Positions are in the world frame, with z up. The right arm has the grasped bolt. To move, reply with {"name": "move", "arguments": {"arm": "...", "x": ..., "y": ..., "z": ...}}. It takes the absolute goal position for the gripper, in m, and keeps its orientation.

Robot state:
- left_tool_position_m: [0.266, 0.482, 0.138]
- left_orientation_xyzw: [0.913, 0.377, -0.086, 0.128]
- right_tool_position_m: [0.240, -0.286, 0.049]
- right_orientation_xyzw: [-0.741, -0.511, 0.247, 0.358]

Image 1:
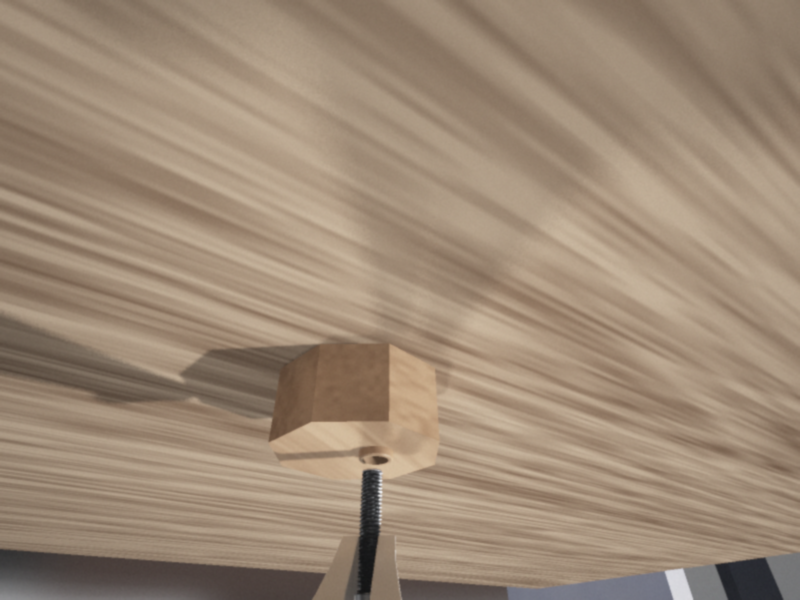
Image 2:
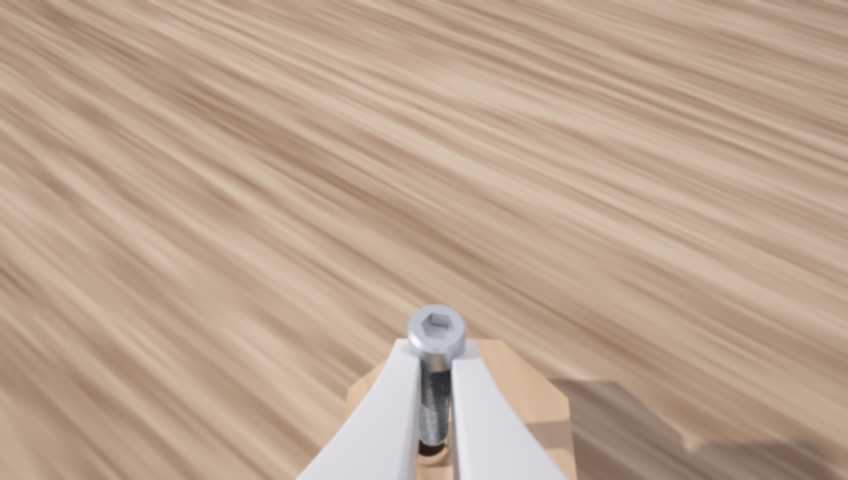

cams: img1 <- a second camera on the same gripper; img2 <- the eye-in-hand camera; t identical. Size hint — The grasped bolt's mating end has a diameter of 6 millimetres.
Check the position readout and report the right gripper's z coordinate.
0.049
